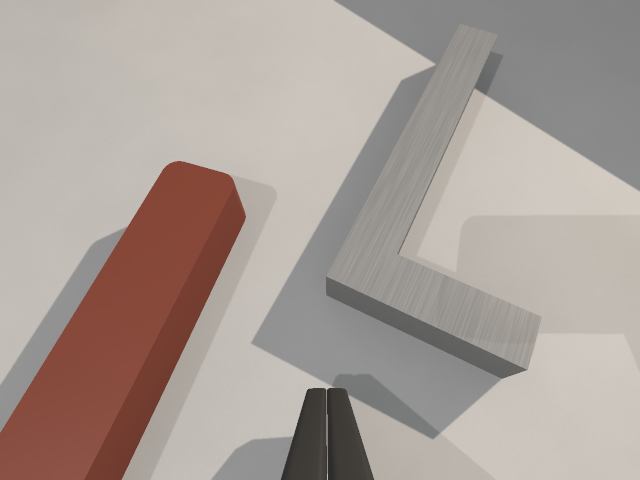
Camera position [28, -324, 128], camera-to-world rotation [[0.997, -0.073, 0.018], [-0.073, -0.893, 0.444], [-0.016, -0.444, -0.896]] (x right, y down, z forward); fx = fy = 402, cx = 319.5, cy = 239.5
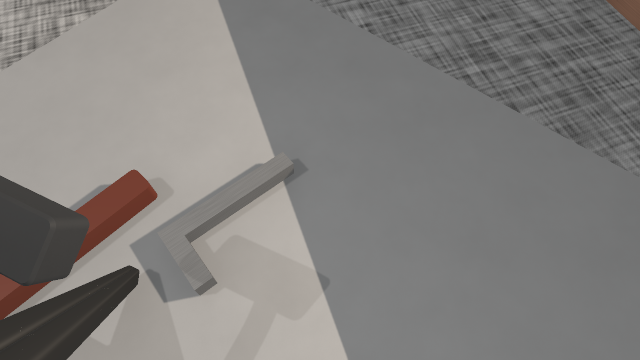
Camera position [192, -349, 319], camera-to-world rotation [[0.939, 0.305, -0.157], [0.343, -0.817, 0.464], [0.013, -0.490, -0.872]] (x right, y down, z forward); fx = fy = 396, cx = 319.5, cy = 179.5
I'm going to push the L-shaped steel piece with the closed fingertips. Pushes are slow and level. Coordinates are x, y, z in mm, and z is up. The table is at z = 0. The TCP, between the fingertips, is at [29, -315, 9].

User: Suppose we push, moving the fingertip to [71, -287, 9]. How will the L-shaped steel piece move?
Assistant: It slides, and turns counterclockwise by about 10° (seen from above).
